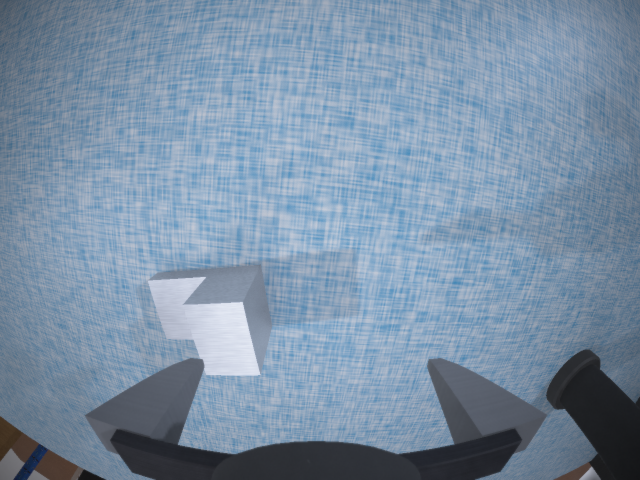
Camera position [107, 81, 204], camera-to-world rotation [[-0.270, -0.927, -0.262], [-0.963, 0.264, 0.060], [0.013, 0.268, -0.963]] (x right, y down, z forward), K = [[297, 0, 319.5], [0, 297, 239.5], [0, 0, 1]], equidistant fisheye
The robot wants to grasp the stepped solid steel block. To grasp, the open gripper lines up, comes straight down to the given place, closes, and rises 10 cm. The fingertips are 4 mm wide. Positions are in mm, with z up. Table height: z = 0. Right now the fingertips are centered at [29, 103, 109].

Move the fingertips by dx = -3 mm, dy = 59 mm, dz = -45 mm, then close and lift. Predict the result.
The fingers miss it, and close on air.

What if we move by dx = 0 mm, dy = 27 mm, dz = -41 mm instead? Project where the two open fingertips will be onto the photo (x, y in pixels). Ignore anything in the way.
[186, 324] and [356, 330]

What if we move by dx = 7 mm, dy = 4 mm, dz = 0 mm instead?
[189, 350] and [417, 353]

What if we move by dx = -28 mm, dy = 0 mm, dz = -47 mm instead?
[248, 350] and [407, 348]

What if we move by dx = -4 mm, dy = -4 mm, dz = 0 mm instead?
[214, 369] and [436, 366]

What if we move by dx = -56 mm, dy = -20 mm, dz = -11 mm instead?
[289, 421] and [459, 408]

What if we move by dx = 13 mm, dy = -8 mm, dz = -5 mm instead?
[210, 329] and [438, 328]

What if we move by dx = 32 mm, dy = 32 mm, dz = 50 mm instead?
[44, 377] and [351, 429]

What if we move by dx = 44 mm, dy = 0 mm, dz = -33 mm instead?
[190, 245] and [393, 246]
